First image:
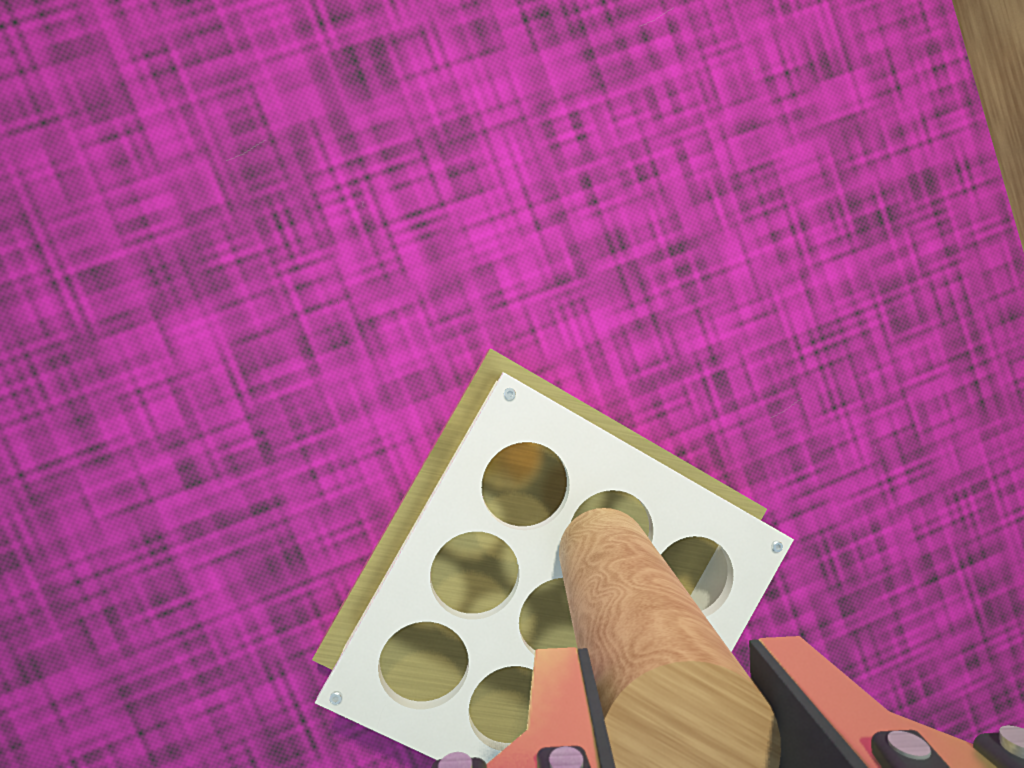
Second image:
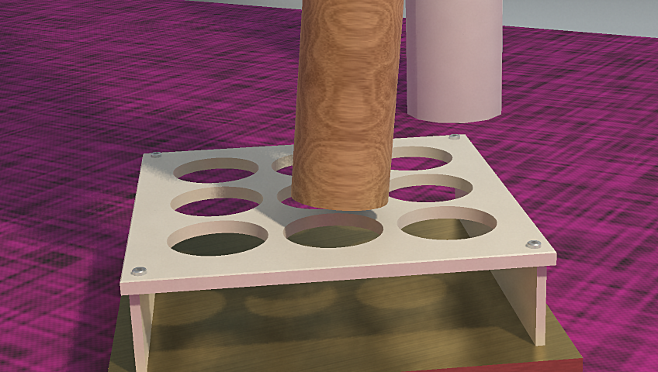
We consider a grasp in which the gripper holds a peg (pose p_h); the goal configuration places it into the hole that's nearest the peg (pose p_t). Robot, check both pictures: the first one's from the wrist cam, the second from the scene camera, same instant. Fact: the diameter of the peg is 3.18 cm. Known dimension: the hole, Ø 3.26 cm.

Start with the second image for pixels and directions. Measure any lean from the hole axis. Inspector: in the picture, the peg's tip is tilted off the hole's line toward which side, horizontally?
Left
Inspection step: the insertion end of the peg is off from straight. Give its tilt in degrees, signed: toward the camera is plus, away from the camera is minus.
4°
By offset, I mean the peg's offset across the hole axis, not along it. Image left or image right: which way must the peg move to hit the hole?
Image left
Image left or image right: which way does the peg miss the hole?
Image right
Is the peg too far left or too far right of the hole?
right
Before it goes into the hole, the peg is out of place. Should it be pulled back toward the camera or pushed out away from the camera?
Pulled back
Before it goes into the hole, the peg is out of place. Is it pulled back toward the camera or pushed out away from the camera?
Pushed out
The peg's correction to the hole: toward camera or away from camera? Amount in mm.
Toward camera, 6.2 mm.
